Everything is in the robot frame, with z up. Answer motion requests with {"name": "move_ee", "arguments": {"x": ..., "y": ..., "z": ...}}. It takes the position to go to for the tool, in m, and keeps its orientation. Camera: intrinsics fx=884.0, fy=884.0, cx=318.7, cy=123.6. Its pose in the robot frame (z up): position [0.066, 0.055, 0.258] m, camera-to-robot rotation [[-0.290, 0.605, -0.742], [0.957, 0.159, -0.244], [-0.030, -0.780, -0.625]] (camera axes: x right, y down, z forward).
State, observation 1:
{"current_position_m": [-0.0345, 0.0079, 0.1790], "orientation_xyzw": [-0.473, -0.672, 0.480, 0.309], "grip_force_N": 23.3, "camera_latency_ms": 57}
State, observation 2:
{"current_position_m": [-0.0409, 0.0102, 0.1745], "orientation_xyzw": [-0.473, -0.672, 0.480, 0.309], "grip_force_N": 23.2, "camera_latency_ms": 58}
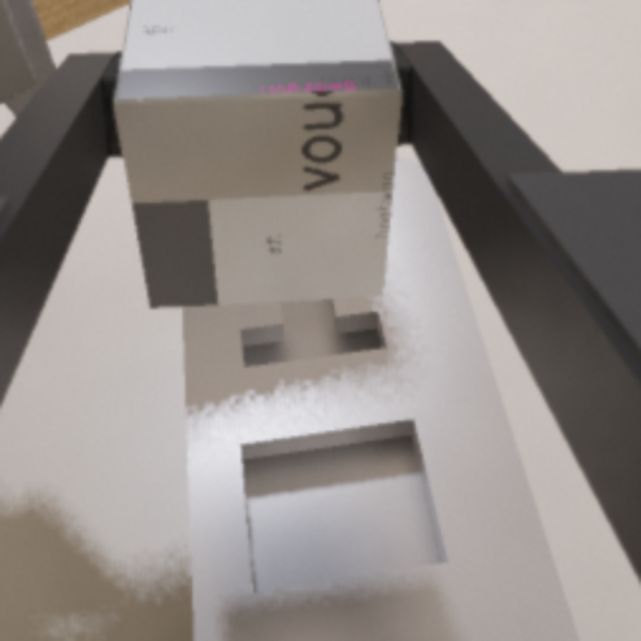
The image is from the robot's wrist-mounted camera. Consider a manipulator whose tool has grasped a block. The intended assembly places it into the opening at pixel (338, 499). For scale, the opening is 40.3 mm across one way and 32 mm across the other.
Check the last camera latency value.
58 ms

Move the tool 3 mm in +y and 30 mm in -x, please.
{"name": "move_ee", "arguments": {"x": -0.0709, "y": 0.0132, "z": 0.1745}}

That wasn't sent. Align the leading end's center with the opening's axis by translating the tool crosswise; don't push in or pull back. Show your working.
Now at [-0.0409, 0.0102, 0.1745]
Move by [0.0162, 0.0185, -0.0020]
x: -0.0409 + 0.0162 = -0.0247
y: 0.0102 + 0.0185 = 0.0287
z: 0.1745 - 0.0020 = 0.1725
Answer: {"name": "move_ee", "arguments": {"x": -0.0247, "y": 0.0287, "z": 0.1725}}
